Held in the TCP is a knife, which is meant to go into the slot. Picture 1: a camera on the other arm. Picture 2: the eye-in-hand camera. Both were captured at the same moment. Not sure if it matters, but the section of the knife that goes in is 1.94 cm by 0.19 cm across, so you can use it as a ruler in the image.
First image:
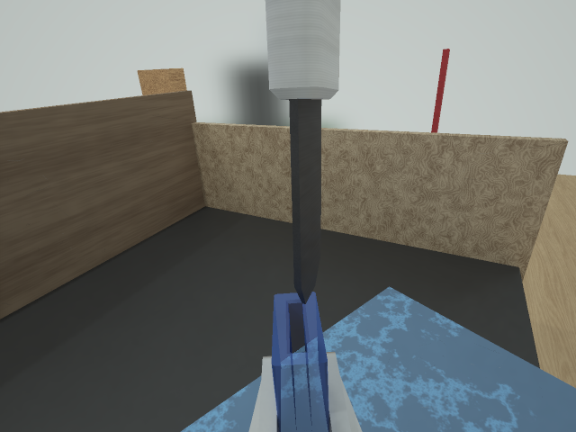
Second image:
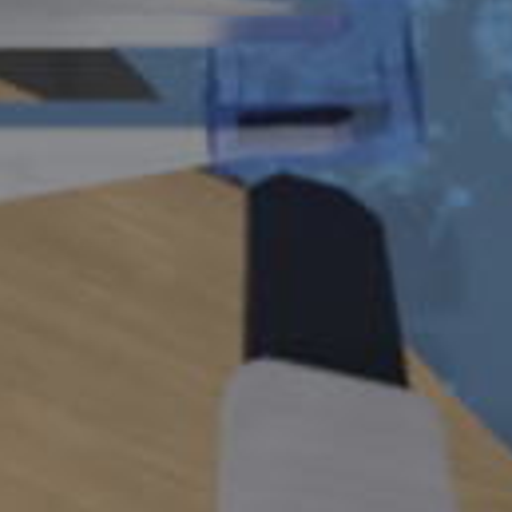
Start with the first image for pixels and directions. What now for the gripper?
Tilt the knife's tail end 2° left, pivoting on its tip. Roll it 21° counterclockwise, as seen from its tail end. Move the knife 4.0 mm left. Then push it straight in.
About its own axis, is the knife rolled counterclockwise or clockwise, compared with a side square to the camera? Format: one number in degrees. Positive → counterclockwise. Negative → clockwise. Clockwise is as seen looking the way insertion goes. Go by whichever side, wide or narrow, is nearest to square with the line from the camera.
-17
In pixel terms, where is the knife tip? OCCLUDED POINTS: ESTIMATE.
[309, 294]
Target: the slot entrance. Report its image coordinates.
[296, 322]
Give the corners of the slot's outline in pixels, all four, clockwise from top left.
[288, 301], [302, 300], [307, 349], [289, 350]
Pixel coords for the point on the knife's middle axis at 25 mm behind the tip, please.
[308, 210]
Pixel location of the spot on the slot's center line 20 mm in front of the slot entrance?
[292, 262]
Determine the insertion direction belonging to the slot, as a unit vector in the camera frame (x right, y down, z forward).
[0.07, 0.94, 0.34]
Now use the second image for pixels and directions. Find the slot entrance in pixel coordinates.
[314, 125]
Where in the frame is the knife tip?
[311, 181]
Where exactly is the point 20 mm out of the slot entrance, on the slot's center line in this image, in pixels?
[318, 186]
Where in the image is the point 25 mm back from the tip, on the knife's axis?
[319, 275]
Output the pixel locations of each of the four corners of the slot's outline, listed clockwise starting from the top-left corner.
[237, 116], [389, 105], [390, 134], [240, 145]
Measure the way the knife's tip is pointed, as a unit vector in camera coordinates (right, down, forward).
[-0.03, -0.51, 0.86]
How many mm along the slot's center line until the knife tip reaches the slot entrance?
10.2 mm
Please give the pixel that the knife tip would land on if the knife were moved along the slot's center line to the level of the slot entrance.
[309, 151]
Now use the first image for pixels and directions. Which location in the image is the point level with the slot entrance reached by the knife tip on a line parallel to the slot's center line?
[310, 324]
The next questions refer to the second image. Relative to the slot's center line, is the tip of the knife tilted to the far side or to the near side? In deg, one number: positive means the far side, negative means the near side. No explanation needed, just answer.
-2
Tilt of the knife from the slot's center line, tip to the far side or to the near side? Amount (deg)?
2° to the near side
